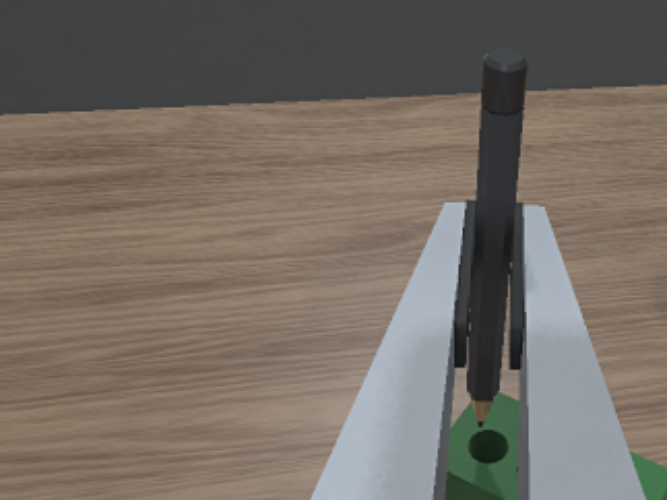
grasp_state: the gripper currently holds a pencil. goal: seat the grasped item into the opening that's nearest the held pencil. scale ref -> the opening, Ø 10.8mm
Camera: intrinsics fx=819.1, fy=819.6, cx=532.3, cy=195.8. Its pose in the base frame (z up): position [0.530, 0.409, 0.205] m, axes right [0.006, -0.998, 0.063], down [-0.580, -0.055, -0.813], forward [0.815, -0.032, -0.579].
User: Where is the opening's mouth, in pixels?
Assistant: [488, 446]
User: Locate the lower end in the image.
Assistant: [480, 426]
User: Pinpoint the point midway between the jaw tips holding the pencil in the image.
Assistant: [494, 220]
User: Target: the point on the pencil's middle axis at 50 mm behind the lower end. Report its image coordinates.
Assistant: [490, 285]
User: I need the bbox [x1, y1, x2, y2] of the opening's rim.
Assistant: [468, 429, 508, 463]
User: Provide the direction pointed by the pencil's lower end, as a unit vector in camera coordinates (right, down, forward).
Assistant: [-0.08, 0.80, 0.59]
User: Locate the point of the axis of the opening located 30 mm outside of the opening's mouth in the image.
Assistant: [492, 367]
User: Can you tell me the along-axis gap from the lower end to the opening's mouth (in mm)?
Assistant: 5.9 mm
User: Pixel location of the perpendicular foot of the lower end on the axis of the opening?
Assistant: [489, 432]
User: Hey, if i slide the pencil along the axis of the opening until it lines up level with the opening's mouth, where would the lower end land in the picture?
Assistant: [479, 441]
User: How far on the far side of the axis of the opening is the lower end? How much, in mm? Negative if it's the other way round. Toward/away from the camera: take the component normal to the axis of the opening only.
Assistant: 1.6
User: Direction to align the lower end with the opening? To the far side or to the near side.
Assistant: Near side
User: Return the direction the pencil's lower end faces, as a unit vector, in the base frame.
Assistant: [0.02, 0.02, -1.00]
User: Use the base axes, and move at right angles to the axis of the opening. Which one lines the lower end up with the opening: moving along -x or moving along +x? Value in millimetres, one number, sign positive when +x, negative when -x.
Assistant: -1.6
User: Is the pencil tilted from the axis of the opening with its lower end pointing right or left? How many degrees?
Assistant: Left, 1.1°
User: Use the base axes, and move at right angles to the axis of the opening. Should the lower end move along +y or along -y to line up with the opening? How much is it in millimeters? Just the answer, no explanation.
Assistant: -y, 2.4 mm
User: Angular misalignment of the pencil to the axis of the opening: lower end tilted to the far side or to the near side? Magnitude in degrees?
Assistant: Far side, 1.1°
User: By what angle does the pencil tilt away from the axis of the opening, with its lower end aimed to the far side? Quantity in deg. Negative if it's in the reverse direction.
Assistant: 1.1
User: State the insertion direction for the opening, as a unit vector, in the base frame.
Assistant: [0.00, 0.00, -1.00]
